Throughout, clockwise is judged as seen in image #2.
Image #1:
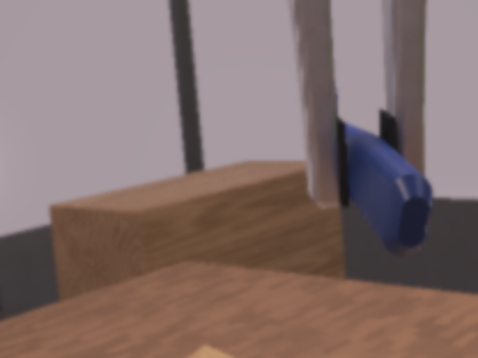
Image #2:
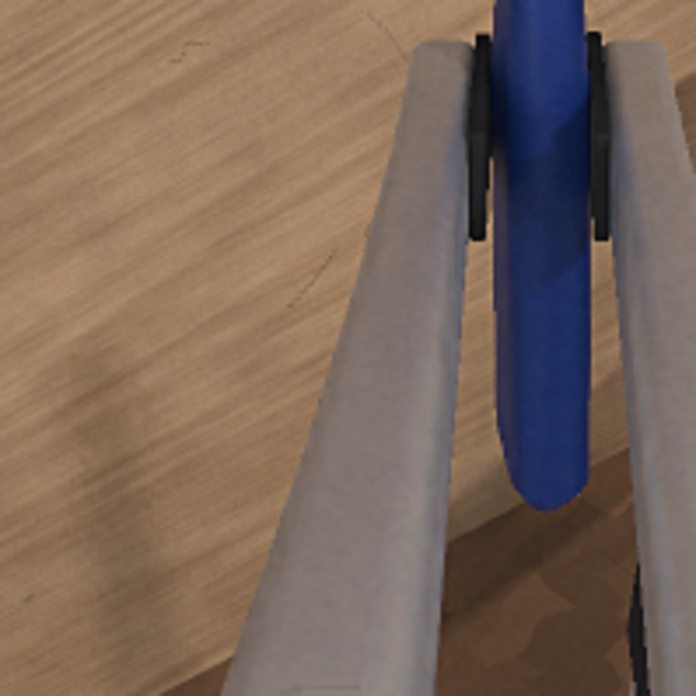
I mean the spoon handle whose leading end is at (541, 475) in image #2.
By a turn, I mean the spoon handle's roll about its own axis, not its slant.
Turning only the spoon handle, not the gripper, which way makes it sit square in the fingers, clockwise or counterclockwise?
Clockwise
